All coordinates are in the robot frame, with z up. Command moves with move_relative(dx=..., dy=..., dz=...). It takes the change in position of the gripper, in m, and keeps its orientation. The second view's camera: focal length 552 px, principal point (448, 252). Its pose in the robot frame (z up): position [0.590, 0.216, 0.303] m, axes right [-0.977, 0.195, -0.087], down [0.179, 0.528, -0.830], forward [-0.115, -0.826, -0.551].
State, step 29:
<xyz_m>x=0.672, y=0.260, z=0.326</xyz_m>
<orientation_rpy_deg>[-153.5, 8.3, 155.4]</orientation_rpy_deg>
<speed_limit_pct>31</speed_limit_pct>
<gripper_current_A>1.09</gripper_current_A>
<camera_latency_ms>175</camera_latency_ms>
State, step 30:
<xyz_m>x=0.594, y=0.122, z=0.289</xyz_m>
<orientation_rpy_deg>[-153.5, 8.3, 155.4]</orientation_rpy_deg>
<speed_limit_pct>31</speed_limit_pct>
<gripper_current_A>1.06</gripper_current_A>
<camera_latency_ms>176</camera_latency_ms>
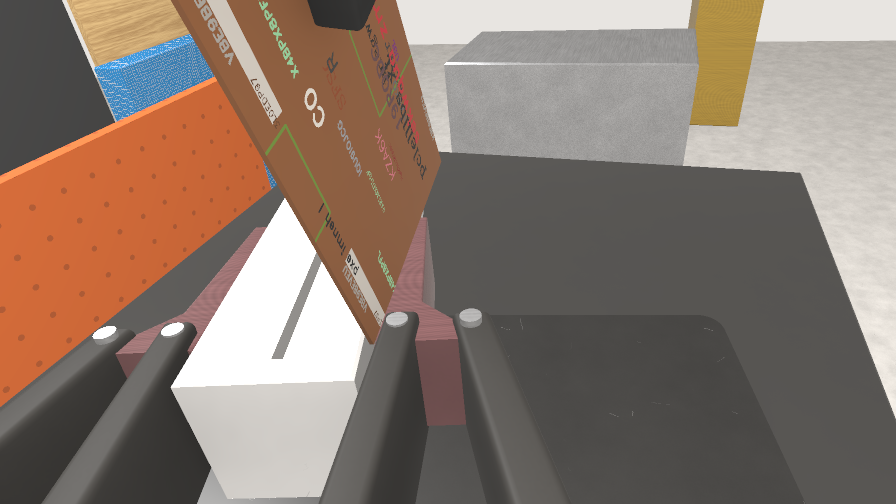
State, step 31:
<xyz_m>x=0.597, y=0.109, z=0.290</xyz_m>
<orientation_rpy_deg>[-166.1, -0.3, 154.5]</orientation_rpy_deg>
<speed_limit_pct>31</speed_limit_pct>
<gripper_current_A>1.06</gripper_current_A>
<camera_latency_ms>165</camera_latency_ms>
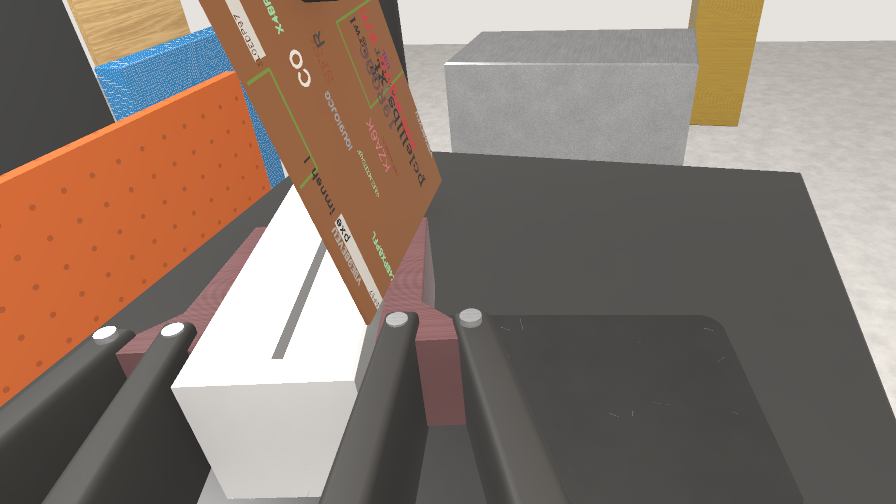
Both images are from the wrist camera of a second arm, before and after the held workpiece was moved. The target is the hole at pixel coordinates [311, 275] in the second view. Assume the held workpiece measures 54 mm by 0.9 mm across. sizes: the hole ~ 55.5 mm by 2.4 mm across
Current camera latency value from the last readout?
165 ms

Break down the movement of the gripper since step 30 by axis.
x=0.003, y=-0.013, z=0.001

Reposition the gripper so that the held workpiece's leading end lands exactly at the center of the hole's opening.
move_relative(dx=0.024, dy=-0.006, dz=-0.008)
